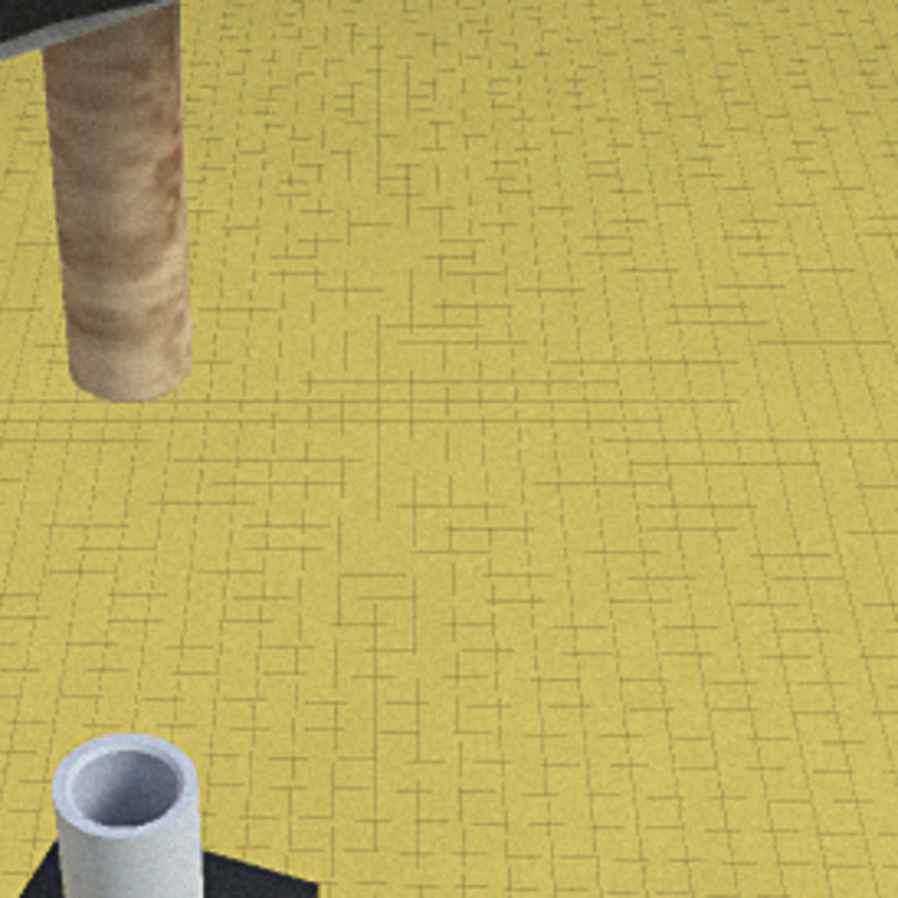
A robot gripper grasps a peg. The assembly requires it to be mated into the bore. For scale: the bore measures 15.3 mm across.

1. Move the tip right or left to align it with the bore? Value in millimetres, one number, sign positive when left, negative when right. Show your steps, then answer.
Tip at (131, 373), bore at (124, 784)
Gap along the axis ≈ 71.2 mm
Pushed straight in, it lands at (160, 797)
Its miss has a component of 35.0 px right
Scale that way ≈ 7.08 px/mm
Offset = 35.0 / 7.08 = 4.9 mm
Answer: 4.9
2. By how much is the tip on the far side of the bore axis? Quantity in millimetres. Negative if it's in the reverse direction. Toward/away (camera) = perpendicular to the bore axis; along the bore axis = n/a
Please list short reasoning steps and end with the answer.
Tip at (131, 373), bore at (124, 784)
Gap along the axis ≈ 71.2 mm
Pushed straight in, it lands at (160, 797)
Its miss has a component of 15.6 px towards the camera
Scale that way ≈ 5.09 px/mm
Offset = 15.6 / 5.09 = 3.1 mm
Answer: -3.1
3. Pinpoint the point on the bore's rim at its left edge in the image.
(70, 788)
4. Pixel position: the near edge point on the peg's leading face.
(134, 403)
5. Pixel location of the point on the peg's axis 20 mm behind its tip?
(121, 220)
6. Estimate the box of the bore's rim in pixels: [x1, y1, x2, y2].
[71, 746, 178, 823]
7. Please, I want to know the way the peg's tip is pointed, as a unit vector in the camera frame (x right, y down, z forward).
[0.07, 0.73, 0.68]
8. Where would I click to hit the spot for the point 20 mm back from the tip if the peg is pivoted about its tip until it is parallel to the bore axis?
(120, 221)
